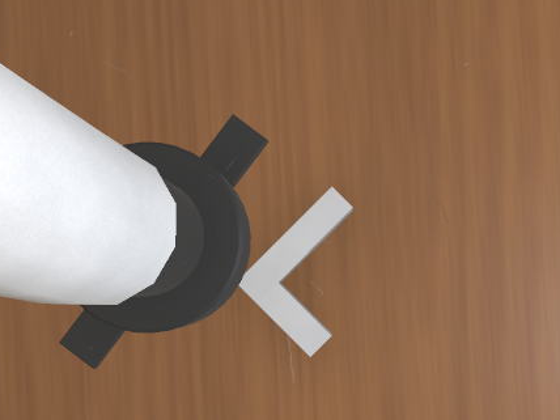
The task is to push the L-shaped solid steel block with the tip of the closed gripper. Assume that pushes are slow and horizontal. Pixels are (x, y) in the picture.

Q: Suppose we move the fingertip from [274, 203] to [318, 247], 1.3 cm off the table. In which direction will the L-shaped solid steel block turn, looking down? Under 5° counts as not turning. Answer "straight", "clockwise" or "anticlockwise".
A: clockwise
